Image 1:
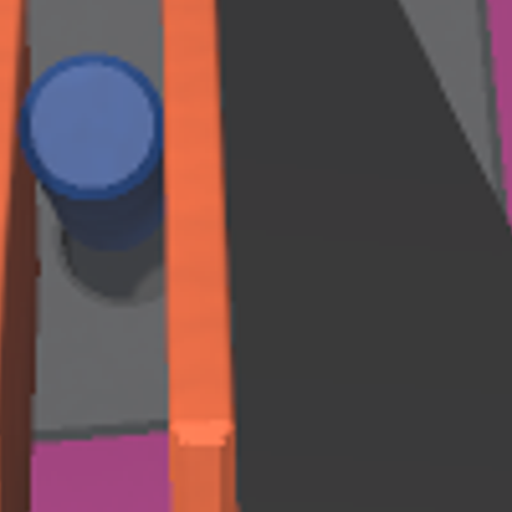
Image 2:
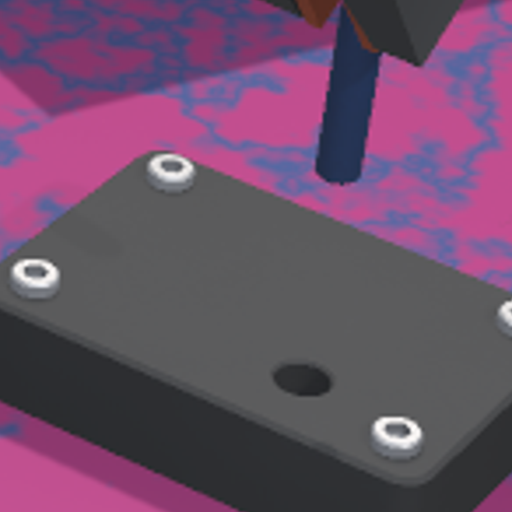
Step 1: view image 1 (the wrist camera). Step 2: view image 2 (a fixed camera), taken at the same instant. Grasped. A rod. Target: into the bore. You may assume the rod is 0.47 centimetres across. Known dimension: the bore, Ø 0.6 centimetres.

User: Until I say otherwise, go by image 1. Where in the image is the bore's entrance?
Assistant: x=124, y=236

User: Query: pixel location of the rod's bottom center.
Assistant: x=111, y=194

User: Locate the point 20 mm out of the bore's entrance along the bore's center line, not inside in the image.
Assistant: x=114, y=209

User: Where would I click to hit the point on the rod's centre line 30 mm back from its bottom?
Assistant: x=93, y=131

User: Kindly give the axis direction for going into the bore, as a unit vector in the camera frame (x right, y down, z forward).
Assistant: [-0.03, 0.19, 0.98]

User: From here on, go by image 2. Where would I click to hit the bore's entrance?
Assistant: x=303, y=377

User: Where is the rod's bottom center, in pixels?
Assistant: x=337, y=174

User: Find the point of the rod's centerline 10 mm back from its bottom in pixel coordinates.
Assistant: x=351, y=88

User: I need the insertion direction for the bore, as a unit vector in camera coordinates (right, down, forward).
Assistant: [-0.06, 0.82, 0.57]

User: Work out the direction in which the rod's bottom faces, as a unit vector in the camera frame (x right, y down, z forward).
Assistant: [-0.06, 0.82, 0.57]

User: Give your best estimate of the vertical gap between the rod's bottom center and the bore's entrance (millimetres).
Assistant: 24.7 mm

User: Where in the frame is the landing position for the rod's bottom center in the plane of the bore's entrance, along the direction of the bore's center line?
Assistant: x=304, y=376

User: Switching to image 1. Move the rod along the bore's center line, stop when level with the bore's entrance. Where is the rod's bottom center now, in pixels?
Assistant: x=123, y=229

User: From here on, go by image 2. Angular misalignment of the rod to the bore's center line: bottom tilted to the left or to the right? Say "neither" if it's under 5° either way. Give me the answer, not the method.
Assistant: neither

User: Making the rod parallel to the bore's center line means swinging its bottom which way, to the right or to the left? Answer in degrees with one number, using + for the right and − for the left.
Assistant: 0

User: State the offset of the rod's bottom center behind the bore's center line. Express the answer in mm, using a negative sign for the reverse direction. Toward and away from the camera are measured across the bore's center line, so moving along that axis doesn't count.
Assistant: 0.3
